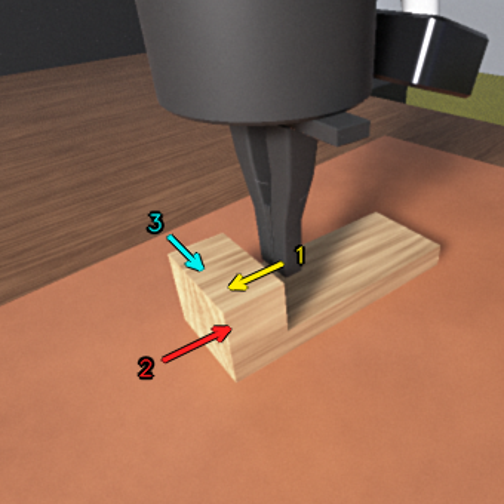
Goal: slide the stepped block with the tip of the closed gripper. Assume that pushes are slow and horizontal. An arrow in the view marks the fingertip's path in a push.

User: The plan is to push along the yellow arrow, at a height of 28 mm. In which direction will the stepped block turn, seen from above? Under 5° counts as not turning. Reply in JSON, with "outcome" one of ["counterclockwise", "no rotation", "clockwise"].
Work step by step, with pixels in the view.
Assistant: The push goes from [281, 264] to [231, 287].
In the view, it goes mostly left.
The center of mass is at [295, 283]. Projected to the push's height, it's at [294, 258].
The push's line passes through the center of mass.
Pushing left, through the center of mass, slides it with almost no turn.
Answer: {"outcome": "no rotation"}
